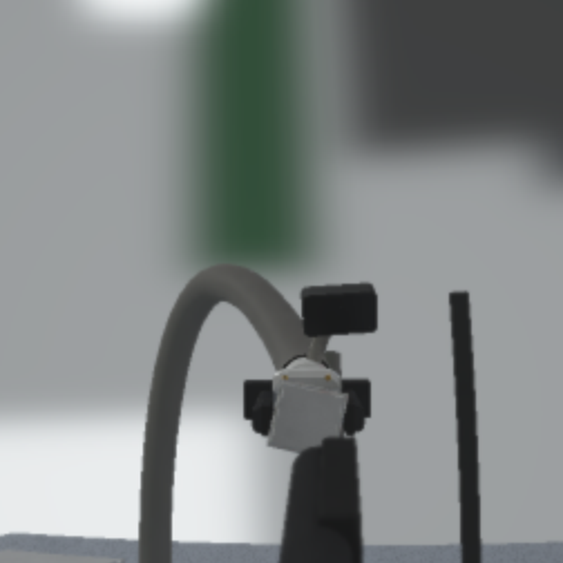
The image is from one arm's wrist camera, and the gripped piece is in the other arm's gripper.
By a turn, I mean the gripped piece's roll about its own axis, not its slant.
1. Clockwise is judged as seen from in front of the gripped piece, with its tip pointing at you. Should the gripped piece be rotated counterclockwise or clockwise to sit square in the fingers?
counterclockwise
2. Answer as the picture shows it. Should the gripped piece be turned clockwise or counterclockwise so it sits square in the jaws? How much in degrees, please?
counterclockwise, 14 deg
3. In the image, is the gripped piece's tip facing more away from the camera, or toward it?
toward
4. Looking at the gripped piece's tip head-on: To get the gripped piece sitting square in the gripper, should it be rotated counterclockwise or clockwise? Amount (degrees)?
counterclockwise, 14 deg
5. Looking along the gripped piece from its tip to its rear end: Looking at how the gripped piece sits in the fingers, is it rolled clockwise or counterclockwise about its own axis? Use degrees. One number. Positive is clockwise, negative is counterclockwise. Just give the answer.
14
